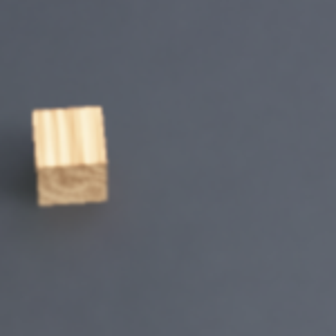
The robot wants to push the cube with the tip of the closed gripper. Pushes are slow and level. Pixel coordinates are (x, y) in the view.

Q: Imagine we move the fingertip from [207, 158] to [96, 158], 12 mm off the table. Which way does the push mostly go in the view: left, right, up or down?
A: left

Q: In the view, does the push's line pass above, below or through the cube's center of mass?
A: Through it

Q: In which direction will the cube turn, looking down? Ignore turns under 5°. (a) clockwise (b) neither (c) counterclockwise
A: b
